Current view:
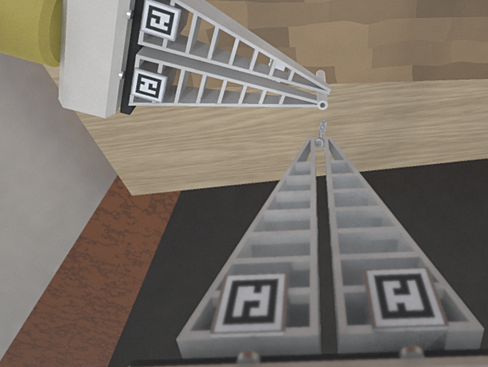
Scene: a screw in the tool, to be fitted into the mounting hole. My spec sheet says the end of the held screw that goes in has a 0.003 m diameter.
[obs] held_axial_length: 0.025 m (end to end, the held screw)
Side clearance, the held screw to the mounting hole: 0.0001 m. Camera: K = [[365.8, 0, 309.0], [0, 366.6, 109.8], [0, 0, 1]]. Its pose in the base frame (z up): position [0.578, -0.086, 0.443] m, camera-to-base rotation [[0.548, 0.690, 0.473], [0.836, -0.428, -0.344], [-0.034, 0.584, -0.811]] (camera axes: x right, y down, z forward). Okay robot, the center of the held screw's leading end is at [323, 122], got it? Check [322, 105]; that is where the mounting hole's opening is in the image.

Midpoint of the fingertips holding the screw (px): [319, 142]
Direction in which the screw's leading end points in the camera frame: [0.12, -0.39, 0.91]
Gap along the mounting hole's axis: 12.4 mm
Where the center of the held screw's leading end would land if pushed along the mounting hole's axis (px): [322, 110]
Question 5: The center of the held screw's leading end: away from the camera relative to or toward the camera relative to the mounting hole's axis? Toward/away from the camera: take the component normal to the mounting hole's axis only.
Away
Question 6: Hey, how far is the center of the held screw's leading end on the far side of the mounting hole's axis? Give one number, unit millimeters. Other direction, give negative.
3.7
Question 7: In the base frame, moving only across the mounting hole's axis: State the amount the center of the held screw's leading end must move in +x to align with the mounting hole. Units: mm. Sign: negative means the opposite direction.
-3.2
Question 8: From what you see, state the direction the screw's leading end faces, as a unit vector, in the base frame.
[0.23, -0.05, -0.97]
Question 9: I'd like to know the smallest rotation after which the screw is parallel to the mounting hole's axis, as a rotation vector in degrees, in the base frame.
[-2, 10, -1]
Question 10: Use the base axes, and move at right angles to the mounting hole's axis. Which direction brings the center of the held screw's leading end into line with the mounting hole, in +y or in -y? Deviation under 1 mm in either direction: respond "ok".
+y
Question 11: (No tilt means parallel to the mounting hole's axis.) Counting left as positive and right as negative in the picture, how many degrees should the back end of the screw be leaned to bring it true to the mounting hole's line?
-7°
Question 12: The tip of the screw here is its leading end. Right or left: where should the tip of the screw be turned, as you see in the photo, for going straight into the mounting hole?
left
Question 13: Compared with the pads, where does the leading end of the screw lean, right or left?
Right
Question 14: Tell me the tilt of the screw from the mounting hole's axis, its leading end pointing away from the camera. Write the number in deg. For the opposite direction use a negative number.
7
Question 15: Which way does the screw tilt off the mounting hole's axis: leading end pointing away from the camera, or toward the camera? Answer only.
Away
